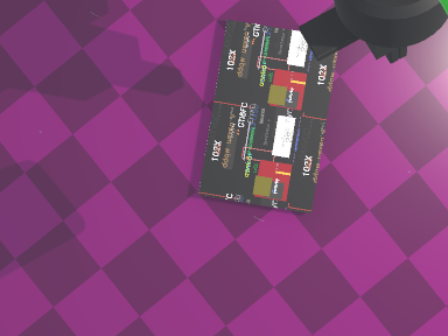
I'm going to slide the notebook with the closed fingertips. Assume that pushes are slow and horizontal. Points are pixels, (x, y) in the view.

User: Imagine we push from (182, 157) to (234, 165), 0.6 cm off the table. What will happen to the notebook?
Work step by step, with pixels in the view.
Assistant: In the view, it goes mostly right.
The center of mass is at (269, 116).
The push's line passes below the center of mass.
Pushing right, below the center of mass, turns it counterclockwise.
Answer: It slides, and turns counterclockwise by about 15° (seen from above).
